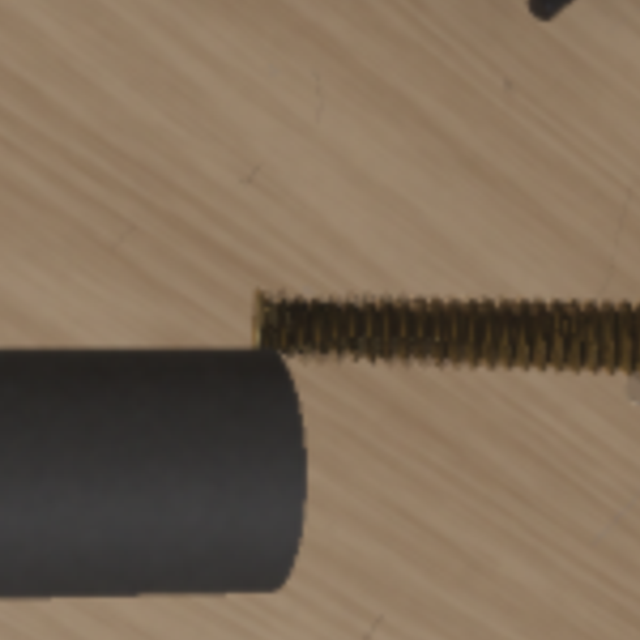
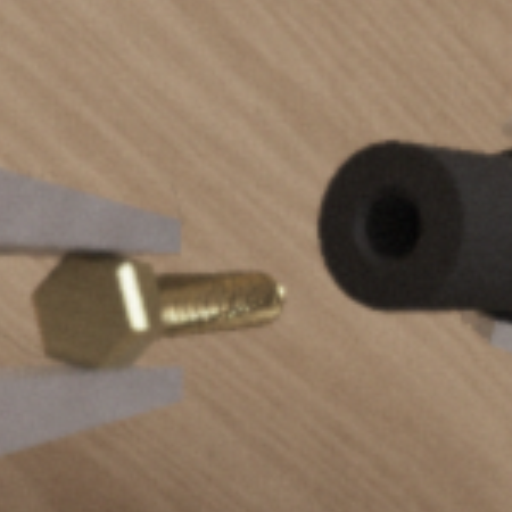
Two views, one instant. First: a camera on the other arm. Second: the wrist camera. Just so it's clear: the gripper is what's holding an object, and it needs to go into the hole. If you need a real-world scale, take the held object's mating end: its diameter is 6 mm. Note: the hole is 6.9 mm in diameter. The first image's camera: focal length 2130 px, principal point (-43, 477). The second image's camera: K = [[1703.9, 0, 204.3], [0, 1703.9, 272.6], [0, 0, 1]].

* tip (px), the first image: (252, 325)
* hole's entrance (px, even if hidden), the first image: (266, 470)
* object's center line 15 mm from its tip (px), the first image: (451, 332)
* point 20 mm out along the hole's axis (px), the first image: (531, 466)
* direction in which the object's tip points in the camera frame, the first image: [-0.99, -0.04, 0.13]
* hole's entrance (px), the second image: (388, 226)
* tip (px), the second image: (259, 299)
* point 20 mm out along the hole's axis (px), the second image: (273, 218)
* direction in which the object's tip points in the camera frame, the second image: [0.36, -0.01, 0.93]
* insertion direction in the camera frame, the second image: [0.62, 0.01, 0.79]
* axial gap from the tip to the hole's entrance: 2.8 mm
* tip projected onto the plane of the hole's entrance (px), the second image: (274, 299)
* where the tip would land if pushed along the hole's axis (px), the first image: (217, 325)

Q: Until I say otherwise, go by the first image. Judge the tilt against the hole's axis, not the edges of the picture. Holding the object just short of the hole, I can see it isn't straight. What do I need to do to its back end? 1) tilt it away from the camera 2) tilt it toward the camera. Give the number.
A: 1

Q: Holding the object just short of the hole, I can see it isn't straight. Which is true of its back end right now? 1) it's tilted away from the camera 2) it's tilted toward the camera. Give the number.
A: 2

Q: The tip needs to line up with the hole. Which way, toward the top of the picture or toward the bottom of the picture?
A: down

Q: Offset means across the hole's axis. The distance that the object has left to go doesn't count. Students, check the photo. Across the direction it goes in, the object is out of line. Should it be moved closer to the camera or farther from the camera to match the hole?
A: Closer

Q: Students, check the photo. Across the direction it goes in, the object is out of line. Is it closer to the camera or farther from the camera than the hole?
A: Farther

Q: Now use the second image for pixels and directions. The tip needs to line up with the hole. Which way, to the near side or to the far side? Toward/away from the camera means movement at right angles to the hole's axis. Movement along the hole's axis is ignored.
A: near side
